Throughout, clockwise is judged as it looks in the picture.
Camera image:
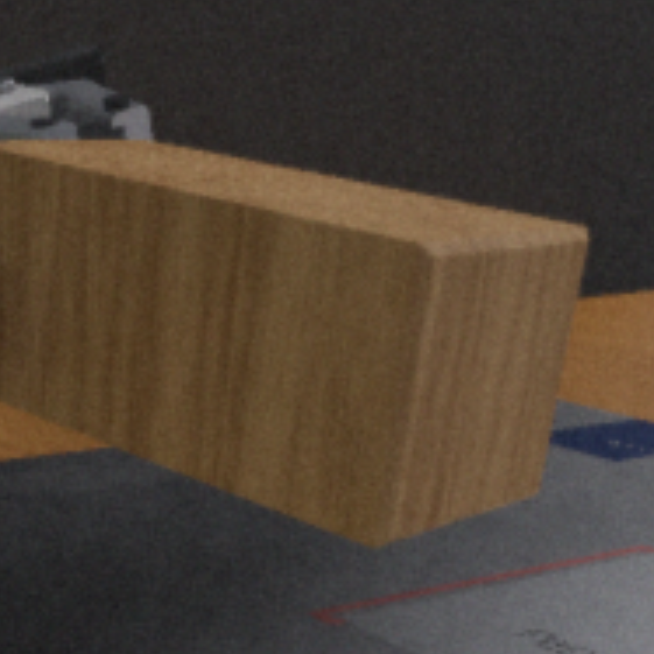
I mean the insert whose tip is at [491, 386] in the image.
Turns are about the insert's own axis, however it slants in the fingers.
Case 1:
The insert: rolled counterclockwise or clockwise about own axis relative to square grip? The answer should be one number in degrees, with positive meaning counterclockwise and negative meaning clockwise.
-14
